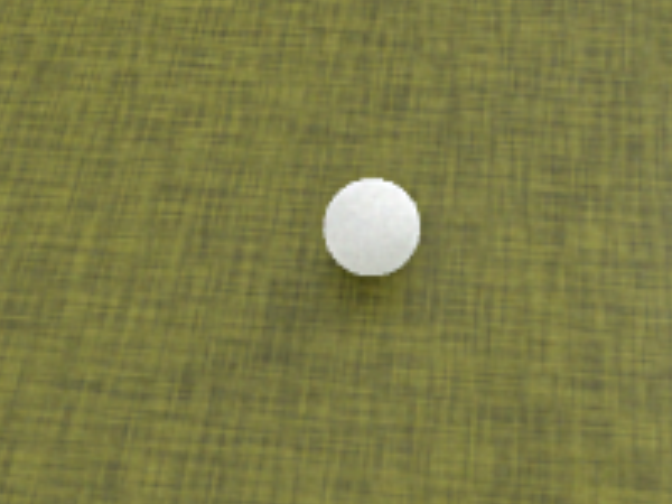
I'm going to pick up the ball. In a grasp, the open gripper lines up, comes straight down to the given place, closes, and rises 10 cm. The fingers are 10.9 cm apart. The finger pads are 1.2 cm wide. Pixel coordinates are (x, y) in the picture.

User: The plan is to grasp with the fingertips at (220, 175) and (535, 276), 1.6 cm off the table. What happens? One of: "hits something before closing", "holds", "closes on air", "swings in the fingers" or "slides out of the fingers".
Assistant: holds
